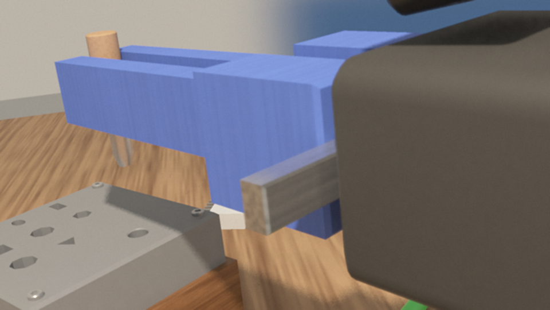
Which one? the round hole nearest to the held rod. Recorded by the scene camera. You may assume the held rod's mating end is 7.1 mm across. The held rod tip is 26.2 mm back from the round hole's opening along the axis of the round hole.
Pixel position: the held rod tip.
(125, 164)
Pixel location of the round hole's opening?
(138, 232)
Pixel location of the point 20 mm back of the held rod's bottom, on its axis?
(115, 109)
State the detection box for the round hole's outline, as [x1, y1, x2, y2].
[127, 228, 148, 237]
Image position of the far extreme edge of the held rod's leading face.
(125, 162)
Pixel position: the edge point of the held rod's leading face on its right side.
(131, 163)
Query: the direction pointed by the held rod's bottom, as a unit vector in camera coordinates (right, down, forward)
[0.10, 0.94, 0.31]
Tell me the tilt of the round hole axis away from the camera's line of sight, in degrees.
67
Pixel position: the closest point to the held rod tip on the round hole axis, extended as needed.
(125, 164)
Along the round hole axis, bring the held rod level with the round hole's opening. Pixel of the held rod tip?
(138, 232)
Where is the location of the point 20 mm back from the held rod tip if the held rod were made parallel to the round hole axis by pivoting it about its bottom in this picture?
(115, 109)
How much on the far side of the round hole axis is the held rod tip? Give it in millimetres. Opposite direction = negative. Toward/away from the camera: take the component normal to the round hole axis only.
0.0
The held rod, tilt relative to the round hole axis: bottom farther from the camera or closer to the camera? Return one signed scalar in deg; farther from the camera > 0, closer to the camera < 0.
0
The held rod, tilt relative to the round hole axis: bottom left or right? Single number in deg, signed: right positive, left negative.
0
